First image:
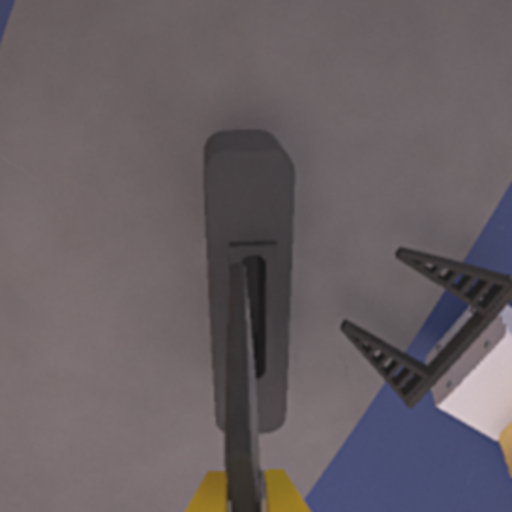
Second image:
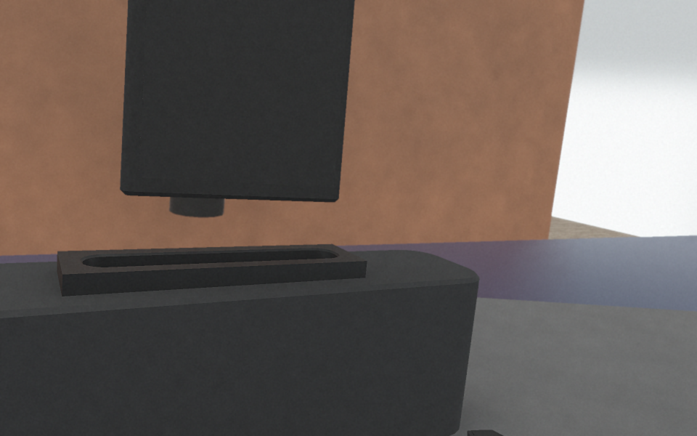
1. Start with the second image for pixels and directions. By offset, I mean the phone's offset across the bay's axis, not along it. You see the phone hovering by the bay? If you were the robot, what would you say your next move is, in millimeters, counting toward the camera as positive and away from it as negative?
+8.0 mm

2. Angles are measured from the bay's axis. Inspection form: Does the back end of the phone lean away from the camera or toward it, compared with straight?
The back end leans 4° away from the camera.

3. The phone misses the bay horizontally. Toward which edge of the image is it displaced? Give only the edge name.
right
